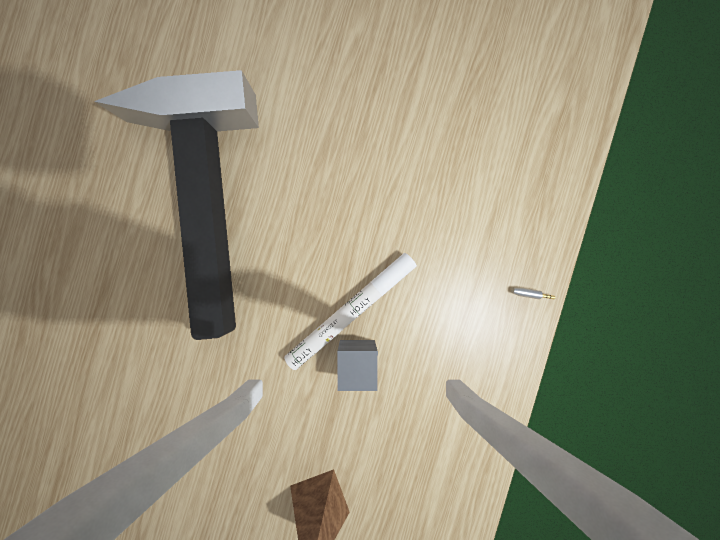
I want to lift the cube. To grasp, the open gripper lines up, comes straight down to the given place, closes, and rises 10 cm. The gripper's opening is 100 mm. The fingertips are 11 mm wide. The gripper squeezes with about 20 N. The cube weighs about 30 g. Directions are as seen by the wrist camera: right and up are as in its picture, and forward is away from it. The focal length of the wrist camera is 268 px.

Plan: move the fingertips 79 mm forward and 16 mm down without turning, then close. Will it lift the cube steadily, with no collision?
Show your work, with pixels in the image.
Open fingertips: (296, 366) and (416, 366)
Their height above the table: 22 mm
Way in: clear.
The fingers overlap it by 11 mm from their tips.
Width at the pads: 31 mm
Once gripped, the pads press on it head-on.
Weight: about 30 g
Center of mass: (357, 363), 0 mm horizontally from the middle of where it's gripped
The pads can hold that.
Answer: Yes.

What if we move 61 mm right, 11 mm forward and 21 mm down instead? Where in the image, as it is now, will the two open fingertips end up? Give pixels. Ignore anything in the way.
(373, 416) and (543, 416)

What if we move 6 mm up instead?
(262, 378) and (445, 378)
